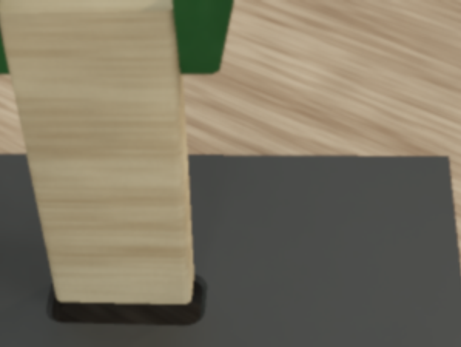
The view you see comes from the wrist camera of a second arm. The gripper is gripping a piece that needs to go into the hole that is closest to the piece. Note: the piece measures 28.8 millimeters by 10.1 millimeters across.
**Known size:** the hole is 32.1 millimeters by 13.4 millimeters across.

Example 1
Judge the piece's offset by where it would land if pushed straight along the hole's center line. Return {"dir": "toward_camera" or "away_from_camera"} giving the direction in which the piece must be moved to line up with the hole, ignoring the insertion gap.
{"dir": "toward_camera"}

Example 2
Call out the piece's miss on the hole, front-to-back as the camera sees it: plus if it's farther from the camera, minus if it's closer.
+1.6 mm

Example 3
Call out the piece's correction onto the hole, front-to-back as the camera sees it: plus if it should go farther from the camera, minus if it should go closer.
-1.6 mm
